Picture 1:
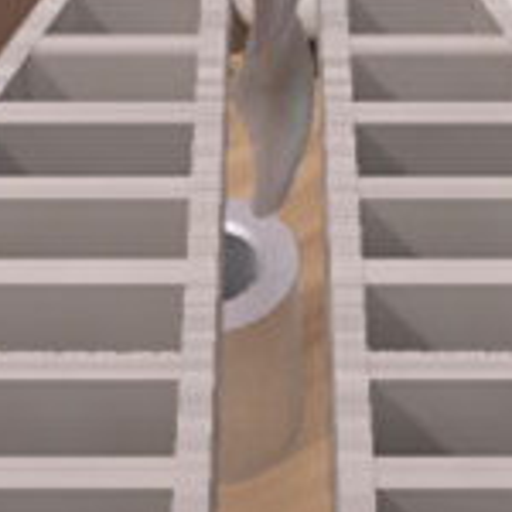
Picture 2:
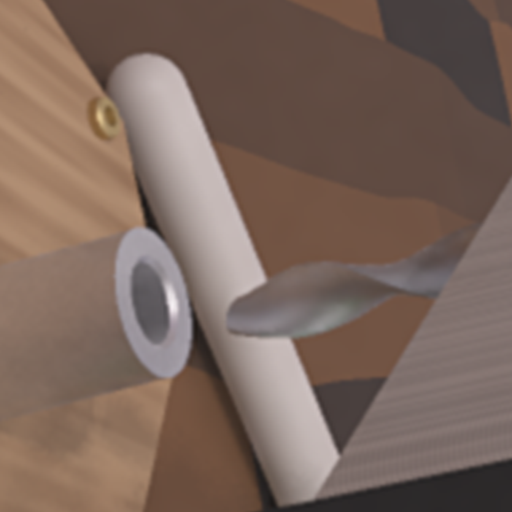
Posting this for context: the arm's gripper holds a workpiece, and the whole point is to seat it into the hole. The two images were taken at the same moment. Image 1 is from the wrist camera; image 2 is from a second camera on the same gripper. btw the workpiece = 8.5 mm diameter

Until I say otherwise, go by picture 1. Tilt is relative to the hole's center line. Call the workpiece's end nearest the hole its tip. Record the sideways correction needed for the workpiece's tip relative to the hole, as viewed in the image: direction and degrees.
Right, 2°
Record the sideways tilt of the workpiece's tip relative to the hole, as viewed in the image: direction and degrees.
Left, 2°
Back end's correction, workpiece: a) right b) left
b
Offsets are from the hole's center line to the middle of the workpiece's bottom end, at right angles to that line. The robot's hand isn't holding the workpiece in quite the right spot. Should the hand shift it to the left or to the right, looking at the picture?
It should shift it to the left.
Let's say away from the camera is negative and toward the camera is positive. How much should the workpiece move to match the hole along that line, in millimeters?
+2.3 mm
